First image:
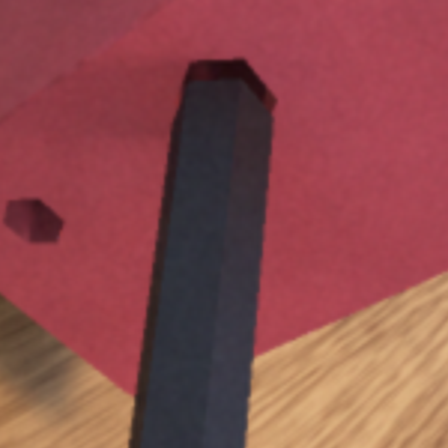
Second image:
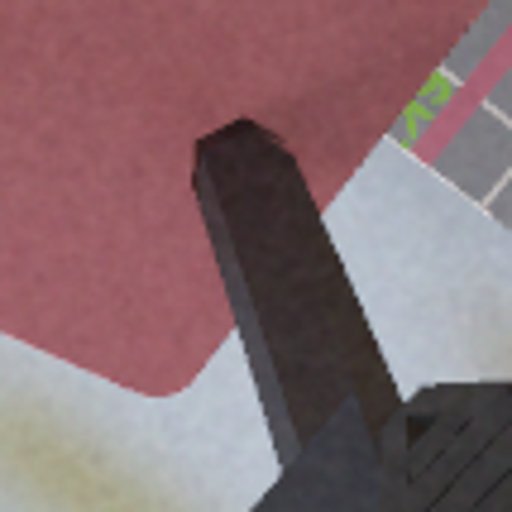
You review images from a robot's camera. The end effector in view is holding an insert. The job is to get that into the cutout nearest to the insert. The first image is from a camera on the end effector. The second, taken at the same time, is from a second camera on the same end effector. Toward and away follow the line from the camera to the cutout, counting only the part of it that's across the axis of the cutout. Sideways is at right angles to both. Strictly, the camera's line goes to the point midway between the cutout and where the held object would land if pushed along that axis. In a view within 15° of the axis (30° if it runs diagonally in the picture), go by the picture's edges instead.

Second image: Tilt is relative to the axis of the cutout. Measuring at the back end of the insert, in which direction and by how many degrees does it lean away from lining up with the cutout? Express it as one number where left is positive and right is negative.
+2°
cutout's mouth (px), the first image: (225, 101)
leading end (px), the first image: (223, 119)
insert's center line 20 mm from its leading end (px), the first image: (206, 264)
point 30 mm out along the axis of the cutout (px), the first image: (190, 321)
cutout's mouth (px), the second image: (239, 164)
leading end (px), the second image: (244, 175)
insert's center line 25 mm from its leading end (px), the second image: (293, 304)
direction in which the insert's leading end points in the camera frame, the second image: [-0.13, -0.67, 0.73]
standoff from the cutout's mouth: 2.6 mm
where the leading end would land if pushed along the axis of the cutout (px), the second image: (239, 164)
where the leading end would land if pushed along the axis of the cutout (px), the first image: (225, 101)
